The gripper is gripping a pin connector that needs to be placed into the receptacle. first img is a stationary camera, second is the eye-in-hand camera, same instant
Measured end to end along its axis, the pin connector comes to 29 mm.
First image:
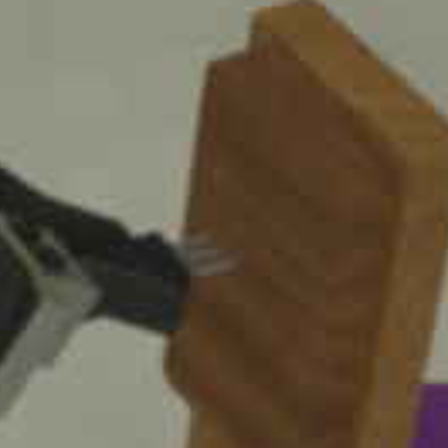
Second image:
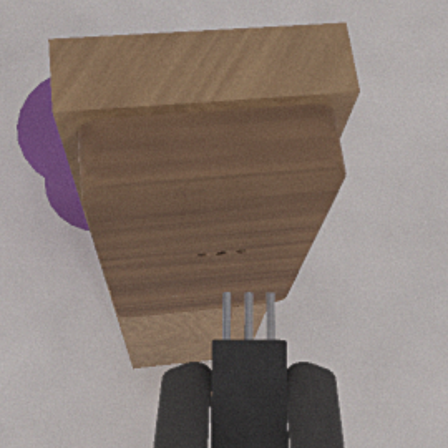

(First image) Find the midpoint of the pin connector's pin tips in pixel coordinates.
[219, 250]
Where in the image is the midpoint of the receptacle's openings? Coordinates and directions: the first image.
[260, 281]
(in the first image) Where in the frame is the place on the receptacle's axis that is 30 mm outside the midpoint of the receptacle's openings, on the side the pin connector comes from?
[107, 338]
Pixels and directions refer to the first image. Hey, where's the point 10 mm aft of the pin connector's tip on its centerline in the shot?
[163, 265]
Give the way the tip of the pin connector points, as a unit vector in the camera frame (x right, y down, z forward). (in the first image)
[0.86, -0.22, 0.46]
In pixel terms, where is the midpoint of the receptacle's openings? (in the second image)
[221, 253]
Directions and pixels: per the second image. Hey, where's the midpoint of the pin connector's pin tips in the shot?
[248, 293]
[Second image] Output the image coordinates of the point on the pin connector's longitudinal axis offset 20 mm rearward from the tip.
[248, 420]
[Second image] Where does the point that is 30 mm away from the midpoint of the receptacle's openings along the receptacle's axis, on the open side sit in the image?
[242, 420]
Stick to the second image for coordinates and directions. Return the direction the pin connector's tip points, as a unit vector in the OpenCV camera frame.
[0.00, -0.95, 0.31]
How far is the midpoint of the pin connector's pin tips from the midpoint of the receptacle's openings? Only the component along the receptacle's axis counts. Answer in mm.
11.7 mm
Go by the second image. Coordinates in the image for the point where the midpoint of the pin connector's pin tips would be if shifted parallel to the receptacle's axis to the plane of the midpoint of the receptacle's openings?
[239, 225]
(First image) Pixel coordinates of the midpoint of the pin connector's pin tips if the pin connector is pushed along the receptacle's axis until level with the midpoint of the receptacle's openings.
[278, 228]
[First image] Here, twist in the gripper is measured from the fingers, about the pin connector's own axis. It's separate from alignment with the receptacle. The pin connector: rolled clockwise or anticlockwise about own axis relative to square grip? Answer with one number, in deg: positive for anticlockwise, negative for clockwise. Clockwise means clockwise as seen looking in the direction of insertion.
-2.5
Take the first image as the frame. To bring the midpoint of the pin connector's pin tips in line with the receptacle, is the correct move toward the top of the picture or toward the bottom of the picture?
Down
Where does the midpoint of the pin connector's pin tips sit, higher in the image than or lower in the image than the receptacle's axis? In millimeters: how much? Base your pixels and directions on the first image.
Higher, 7.0 mm
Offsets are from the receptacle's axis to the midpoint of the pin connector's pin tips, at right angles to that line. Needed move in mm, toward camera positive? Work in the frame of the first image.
-11.2 mm
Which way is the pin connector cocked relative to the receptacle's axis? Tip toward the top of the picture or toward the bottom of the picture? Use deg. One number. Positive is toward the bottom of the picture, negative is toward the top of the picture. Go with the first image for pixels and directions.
+5.1
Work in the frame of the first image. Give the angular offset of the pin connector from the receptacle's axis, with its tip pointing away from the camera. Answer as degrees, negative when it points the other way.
-5.4
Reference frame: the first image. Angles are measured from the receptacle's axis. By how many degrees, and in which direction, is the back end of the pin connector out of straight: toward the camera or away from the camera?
5.4°, away from the camera
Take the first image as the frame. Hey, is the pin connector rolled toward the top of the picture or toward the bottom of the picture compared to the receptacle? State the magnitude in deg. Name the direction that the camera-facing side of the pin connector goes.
Up, 2.7 degrees
